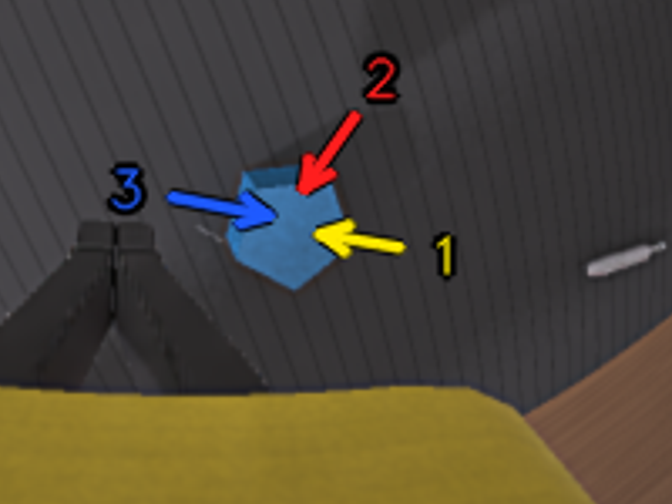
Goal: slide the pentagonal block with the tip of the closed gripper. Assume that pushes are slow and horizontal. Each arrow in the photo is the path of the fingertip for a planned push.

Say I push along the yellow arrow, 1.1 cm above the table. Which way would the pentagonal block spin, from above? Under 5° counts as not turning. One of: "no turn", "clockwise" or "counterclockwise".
no turn
